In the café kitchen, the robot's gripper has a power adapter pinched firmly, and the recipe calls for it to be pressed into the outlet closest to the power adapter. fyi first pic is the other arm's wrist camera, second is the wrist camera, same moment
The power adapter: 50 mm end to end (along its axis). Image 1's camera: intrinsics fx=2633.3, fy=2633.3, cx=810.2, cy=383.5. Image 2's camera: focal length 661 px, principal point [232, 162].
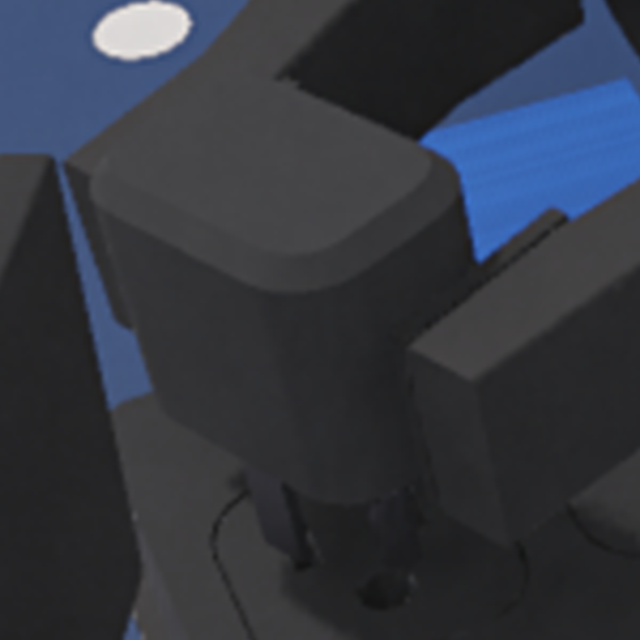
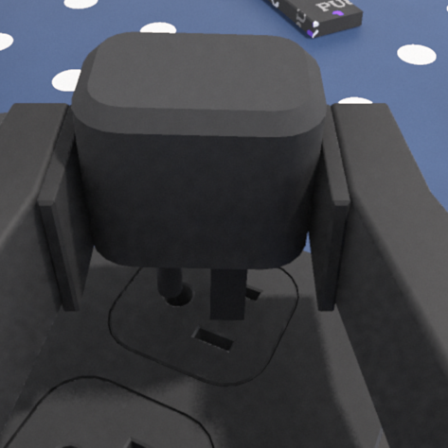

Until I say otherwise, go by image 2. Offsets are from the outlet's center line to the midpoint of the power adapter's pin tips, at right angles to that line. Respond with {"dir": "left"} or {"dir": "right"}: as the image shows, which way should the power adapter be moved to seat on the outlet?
{"dir": "right"}
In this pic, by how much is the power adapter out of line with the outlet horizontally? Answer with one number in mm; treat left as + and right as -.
+1 mm
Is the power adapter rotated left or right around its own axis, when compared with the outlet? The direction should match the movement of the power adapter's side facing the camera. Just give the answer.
Right
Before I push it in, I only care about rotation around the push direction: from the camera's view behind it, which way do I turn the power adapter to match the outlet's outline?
Clockwise
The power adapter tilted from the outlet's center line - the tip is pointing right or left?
Left
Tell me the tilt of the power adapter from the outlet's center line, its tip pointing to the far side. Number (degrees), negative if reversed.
1
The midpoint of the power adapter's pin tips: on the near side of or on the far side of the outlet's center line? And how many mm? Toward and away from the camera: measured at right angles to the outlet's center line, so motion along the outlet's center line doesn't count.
Far side, 1 mm
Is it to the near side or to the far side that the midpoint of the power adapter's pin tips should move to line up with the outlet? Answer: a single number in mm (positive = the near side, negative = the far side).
1
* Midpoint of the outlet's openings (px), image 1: [368, 553]
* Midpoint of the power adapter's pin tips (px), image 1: [364, 536]
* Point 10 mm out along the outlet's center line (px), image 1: [353, 489]
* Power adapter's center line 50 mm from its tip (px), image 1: [269, 164]
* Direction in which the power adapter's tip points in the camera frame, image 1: [0.07, 0.76, 0.65]
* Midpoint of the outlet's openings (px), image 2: [204, 304]
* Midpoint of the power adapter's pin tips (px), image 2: [200, 290]
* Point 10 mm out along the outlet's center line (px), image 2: [203, 270]
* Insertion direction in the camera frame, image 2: [0.01, 0.77, 0.64]
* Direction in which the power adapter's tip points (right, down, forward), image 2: [-0.03, 0.76, 0.65]
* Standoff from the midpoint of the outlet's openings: 4 mm
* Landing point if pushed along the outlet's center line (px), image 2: [201, 301]
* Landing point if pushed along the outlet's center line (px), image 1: [369, 559]
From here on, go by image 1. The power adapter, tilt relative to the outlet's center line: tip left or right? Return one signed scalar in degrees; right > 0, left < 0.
1
